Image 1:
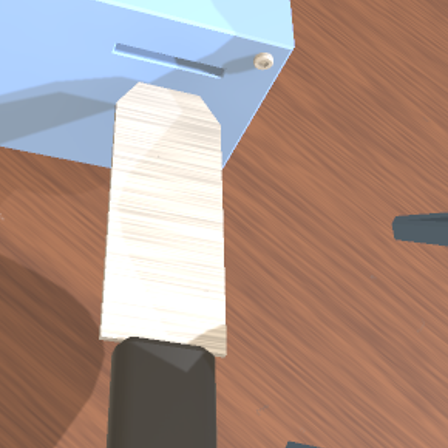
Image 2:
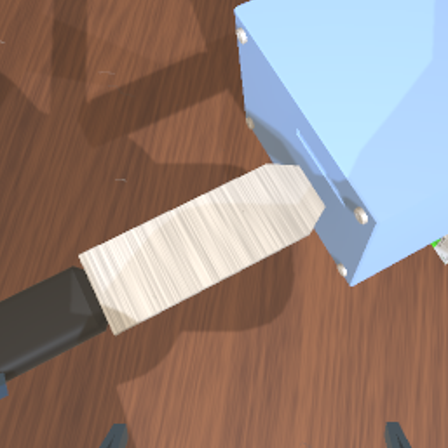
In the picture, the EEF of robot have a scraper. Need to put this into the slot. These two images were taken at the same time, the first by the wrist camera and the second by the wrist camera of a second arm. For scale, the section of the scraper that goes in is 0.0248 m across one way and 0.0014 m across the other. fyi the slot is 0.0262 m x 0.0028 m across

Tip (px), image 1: (169, 90)
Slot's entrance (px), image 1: (170, 61)
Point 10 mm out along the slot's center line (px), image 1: (169, 93)
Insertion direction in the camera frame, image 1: [-0.01, -0.81, 0.59]
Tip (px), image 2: (312, 186)
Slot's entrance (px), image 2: (320, 167)
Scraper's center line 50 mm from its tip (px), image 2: (152, 266)
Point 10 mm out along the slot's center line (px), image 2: (289, 182)
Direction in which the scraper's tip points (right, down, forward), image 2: [0.87, -0.45, 0.18]
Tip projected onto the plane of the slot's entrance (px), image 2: (322, 181)
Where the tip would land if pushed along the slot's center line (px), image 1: (169, 79)

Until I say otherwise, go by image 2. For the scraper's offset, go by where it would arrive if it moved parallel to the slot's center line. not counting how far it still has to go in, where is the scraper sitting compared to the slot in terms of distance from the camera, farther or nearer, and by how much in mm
farther, 4.7 mm

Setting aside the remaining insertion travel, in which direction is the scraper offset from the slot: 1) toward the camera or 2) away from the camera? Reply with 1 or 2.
2

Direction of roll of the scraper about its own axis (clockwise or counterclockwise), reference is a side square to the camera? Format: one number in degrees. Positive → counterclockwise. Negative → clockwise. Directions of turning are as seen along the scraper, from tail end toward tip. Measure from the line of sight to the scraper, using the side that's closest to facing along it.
22

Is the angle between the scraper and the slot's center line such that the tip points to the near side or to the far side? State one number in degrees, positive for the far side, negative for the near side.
0

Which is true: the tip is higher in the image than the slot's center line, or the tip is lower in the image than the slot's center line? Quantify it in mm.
Lower, 3.7 mm

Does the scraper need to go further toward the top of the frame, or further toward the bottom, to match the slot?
Further toward the top

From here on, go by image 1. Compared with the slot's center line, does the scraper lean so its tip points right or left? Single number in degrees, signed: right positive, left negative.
0
